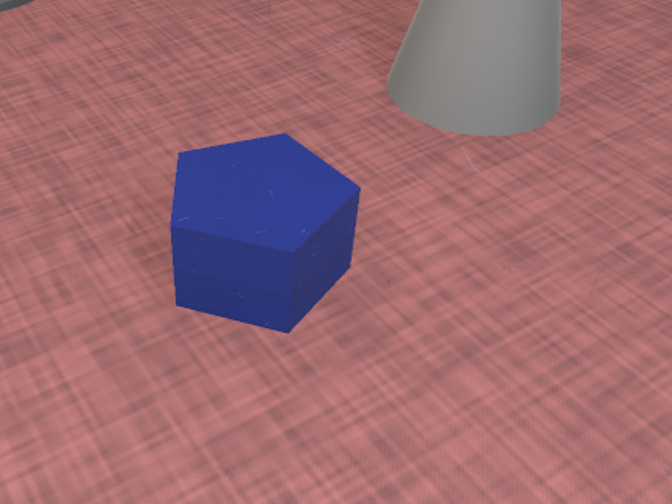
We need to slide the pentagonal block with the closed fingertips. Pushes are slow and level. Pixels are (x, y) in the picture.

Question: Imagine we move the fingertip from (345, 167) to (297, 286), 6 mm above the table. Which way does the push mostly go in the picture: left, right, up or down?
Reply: down

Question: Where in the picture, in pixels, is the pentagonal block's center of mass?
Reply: (256, 228)

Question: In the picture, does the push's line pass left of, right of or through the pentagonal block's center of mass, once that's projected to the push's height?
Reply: Right of it

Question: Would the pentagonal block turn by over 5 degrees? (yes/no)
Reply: yes
